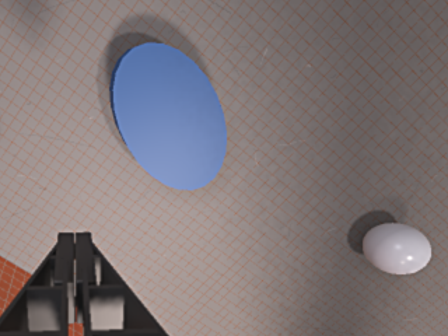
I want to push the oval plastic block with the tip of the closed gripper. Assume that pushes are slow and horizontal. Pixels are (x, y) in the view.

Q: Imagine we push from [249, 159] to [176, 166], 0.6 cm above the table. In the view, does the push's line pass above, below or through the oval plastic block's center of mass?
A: Below it

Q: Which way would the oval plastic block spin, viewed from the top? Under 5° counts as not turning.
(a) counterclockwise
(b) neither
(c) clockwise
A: c
